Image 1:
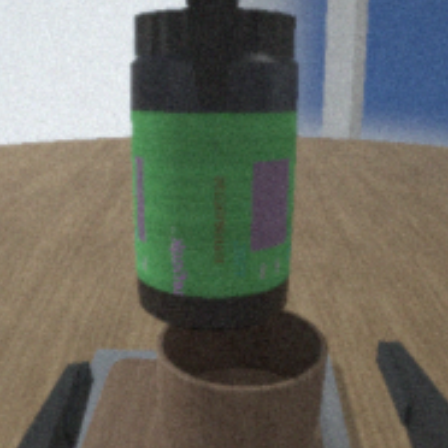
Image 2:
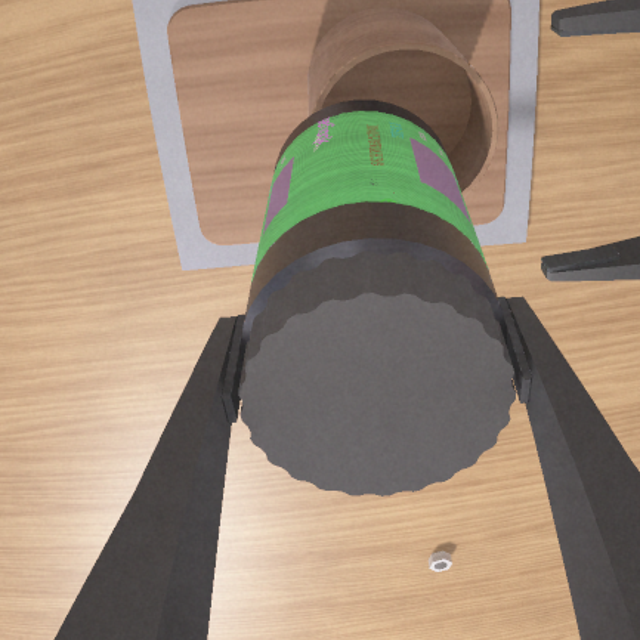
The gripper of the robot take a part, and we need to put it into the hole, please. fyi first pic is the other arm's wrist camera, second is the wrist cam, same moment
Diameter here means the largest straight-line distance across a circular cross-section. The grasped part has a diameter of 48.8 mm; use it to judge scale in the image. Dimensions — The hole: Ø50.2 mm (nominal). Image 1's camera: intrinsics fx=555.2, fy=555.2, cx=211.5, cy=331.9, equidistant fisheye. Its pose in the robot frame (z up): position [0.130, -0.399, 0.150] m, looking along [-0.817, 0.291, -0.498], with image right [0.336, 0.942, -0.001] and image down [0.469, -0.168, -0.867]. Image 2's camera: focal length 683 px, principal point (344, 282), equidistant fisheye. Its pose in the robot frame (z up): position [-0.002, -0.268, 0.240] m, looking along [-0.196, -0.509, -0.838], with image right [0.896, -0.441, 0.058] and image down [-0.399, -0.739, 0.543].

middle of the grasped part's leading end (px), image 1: (213, 300)
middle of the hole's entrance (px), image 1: (242, 340)
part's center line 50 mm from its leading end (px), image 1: (214, 147)
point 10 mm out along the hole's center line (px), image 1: (243, 311)
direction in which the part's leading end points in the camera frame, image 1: [0.00, 0.89, 0.45]
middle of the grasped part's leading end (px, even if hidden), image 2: (362, 181)
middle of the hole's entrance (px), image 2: (405, 136)
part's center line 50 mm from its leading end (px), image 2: (369, 279)
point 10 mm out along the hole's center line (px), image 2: (410, 149)
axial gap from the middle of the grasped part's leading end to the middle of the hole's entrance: 7.1 mm
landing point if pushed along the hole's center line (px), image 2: (360, 171)
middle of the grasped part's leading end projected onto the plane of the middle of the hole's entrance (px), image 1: (213, 319)
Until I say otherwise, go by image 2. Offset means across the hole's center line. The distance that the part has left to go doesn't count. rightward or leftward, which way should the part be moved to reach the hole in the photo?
rightward
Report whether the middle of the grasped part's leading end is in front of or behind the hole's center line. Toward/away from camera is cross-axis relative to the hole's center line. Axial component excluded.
behind
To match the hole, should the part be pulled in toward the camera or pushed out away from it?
Pulled in
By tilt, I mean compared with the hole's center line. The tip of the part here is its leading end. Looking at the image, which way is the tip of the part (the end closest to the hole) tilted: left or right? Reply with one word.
right
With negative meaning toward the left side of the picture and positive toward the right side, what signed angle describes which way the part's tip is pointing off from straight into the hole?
+3°
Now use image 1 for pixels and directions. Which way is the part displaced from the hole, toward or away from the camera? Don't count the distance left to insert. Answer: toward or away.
away
